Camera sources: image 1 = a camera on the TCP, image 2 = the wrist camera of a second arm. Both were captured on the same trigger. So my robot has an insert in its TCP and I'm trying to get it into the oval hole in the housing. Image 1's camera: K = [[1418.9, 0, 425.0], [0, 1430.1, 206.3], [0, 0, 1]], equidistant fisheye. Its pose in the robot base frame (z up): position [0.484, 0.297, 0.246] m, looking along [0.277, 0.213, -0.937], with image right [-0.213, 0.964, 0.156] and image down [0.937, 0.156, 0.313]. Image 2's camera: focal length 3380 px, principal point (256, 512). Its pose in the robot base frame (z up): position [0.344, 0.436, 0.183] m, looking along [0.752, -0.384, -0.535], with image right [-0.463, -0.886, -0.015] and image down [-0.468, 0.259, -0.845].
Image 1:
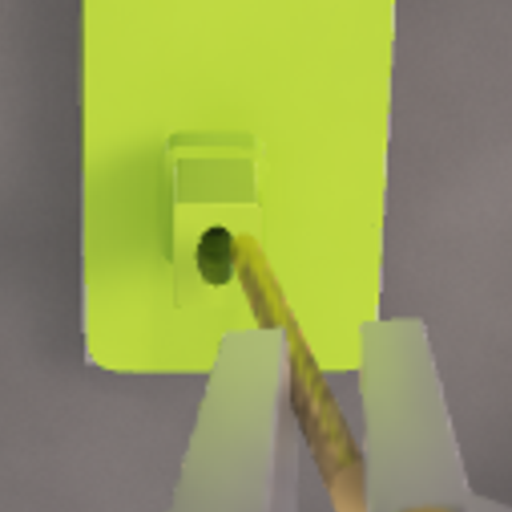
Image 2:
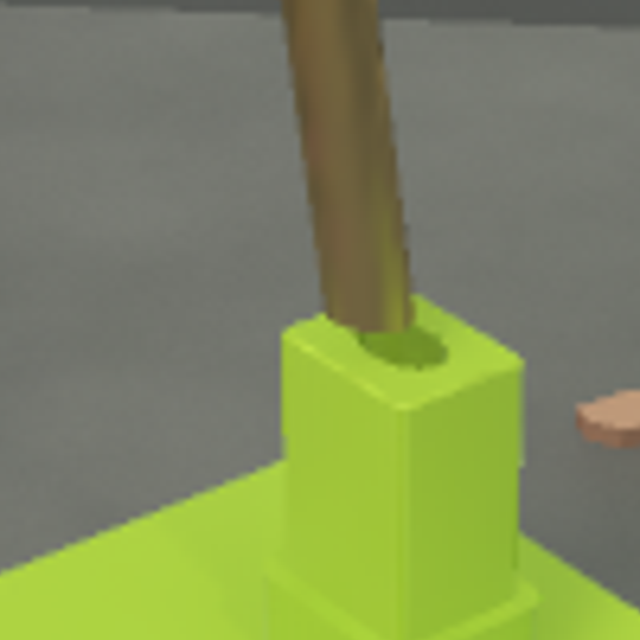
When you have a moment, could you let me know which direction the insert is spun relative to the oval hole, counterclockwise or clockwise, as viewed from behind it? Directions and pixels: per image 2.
Counterclockwise

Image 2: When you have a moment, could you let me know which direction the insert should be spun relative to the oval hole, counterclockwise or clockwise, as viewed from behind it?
Clockwise

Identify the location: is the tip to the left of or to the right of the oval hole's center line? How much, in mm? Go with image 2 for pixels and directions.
2.6 mm left

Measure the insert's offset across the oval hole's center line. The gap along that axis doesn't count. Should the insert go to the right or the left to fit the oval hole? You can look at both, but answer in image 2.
It should go to the right.

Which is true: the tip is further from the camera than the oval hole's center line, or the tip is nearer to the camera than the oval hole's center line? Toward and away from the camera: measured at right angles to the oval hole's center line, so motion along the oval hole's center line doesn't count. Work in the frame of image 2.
Nearer

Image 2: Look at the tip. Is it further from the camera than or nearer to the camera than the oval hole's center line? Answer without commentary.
Nearer

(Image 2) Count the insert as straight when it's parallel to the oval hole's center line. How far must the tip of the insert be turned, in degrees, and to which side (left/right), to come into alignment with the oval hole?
7 degrees, left

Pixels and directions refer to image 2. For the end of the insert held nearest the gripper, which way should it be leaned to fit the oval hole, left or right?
right

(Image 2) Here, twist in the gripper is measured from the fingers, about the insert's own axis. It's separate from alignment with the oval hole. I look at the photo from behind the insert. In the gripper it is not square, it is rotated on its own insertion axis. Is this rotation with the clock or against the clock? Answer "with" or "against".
against

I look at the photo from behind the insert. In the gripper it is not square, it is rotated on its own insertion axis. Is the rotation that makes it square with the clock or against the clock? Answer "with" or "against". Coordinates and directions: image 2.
with
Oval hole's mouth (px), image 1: (216, 256)
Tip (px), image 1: (248, 258)
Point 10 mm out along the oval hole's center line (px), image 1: (218, 280)
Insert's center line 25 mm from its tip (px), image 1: (279, 328)
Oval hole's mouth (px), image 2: (401, 343)
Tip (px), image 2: (369, 314)
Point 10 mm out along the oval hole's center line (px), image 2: (402, 236)
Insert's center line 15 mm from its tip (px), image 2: (348, 155)
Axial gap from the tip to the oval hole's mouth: 5.0 mm
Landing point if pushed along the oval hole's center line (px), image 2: (369, 367)
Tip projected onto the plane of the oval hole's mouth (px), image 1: (247, 247)
